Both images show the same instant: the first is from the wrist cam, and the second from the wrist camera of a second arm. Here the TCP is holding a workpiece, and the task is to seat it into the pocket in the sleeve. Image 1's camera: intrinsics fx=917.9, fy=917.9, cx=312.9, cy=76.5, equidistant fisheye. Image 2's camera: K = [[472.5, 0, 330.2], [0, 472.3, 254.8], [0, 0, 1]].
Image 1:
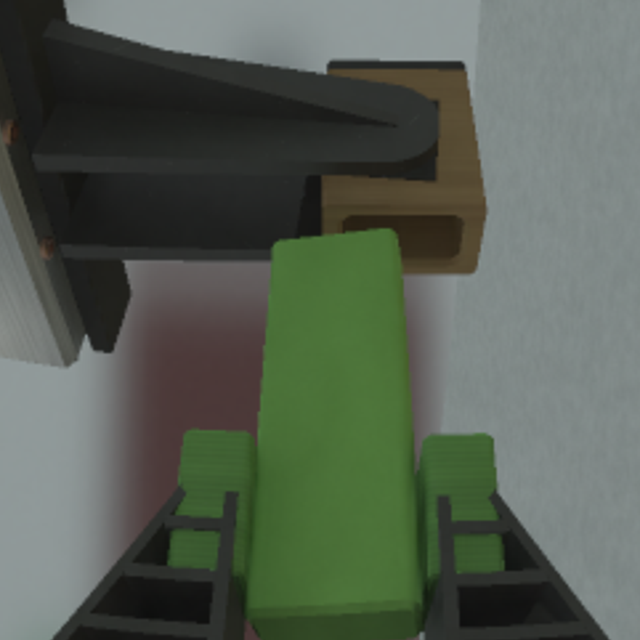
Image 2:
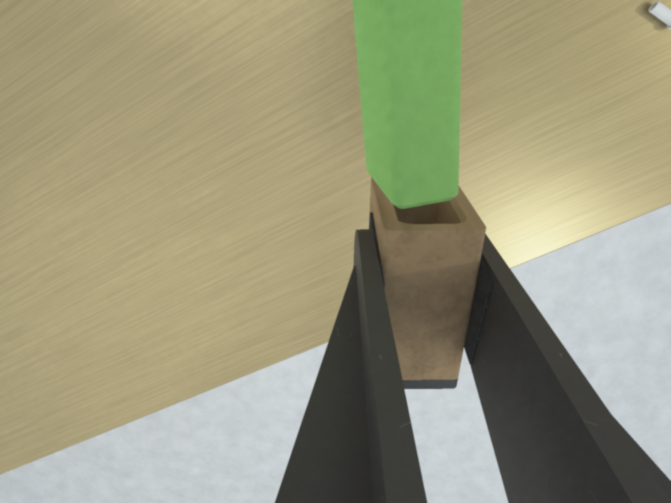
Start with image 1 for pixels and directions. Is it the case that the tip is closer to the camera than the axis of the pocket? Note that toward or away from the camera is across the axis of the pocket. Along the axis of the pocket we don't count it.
Yes
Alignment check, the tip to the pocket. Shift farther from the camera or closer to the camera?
Farther
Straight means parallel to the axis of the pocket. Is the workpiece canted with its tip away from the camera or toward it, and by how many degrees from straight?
Tip away from the camera, 6.6°
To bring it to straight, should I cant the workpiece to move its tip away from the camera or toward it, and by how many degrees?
Tip toward the camera, 6.6°
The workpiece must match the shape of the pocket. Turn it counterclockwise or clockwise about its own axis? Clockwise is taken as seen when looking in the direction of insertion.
Clockwise
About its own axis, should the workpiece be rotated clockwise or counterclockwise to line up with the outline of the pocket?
Clockwise
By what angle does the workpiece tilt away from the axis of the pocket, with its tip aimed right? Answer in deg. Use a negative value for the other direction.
-0.9
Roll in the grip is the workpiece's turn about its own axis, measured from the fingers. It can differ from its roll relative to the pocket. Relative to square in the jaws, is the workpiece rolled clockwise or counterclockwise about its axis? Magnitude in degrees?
Counterclockwise, 9.4°
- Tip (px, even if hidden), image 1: [338, 255]
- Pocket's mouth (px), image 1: [402, 241]
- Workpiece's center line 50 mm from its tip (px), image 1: [337, 496]
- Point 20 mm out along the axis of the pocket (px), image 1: [406, 327]
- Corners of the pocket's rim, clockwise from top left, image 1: [342, 218], [466, 218], [459, 263], [341, 262]
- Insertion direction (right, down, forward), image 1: [0.03, -0.63, 0.78]
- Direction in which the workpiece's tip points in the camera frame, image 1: [0.02, -0.53, 0.85]
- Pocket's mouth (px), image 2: [422, 198]
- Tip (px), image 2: [408, 184]
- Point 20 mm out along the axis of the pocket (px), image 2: [432, 106]
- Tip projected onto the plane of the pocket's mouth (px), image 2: [405, 223]
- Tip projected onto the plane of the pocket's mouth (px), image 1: [338, 221]
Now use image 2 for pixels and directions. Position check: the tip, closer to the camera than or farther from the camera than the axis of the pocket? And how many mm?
Closer, 13 mm
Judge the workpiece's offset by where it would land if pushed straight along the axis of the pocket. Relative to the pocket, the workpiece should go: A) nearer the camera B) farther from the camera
B
